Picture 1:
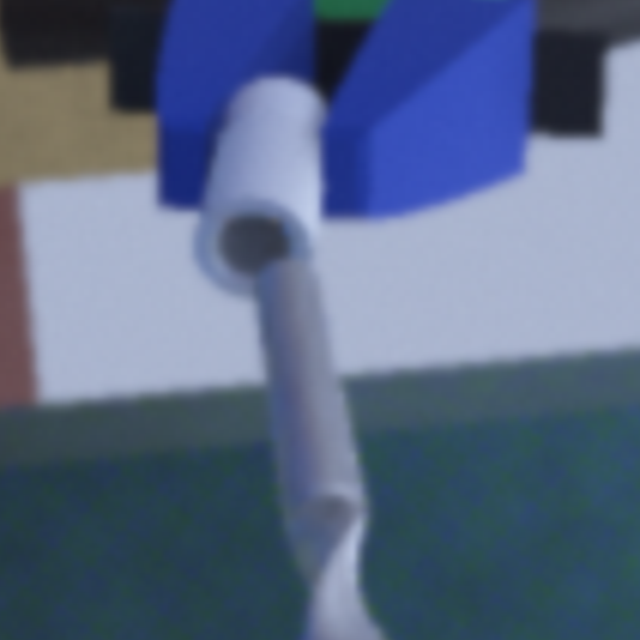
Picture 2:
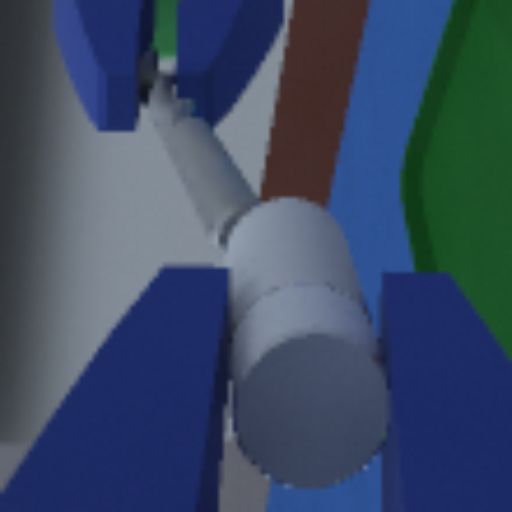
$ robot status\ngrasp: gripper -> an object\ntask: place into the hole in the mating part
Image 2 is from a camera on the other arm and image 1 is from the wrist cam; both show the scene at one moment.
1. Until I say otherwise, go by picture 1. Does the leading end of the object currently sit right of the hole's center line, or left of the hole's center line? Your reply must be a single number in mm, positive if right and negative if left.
5
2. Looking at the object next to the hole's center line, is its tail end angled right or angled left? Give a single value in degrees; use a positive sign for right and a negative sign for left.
10
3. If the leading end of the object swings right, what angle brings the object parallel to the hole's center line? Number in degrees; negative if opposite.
10
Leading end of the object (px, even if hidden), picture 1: [286, 283]
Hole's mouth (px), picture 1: [252, 249]
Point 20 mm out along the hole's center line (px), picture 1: [235, 334]
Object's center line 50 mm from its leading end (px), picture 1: [330, 548]
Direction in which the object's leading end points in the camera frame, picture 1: [-0.17, -0.45, 0.88]
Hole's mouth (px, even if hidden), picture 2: [286, 259]
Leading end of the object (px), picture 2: [244, 236]
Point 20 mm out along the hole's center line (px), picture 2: [277, 205]
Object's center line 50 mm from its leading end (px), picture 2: [185, 134]
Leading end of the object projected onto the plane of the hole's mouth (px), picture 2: [246, 260]
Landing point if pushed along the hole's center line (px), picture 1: [291, 250]
